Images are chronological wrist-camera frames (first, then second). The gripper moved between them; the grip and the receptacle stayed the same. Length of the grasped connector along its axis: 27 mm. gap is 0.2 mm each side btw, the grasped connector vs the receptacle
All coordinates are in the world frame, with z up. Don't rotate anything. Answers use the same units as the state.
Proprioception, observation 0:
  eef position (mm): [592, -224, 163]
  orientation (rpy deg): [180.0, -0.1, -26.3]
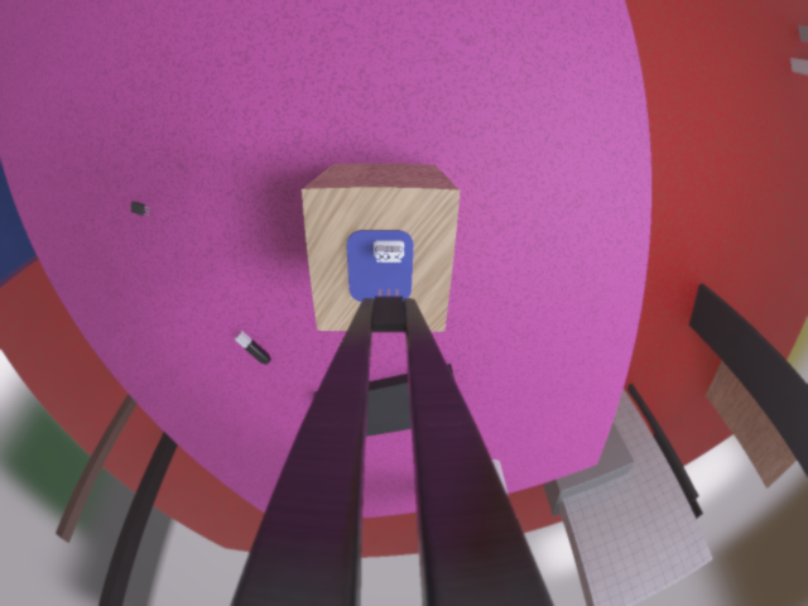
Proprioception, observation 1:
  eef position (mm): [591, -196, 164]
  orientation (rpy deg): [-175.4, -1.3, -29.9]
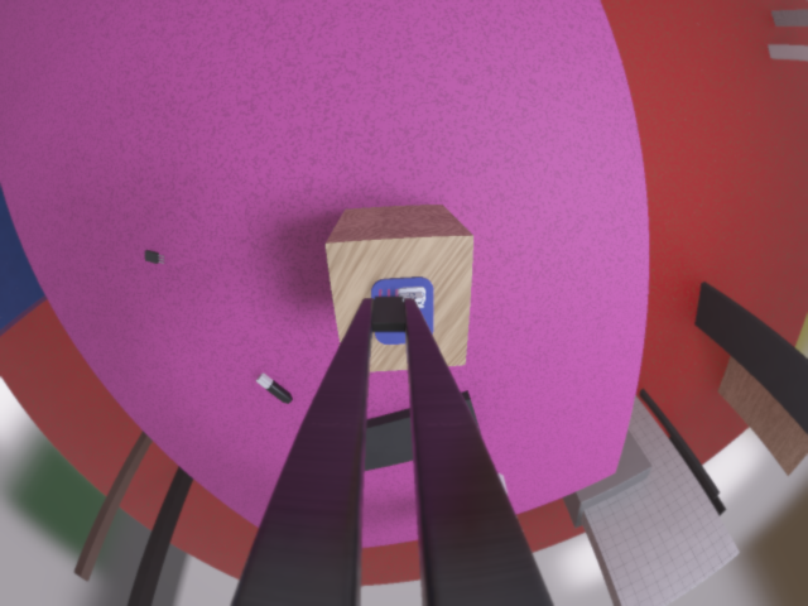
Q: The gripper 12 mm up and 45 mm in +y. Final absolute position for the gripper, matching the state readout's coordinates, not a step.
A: [591, -151, 176]
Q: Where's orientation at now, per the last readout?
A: [-175.4, -1.3, -29.9]
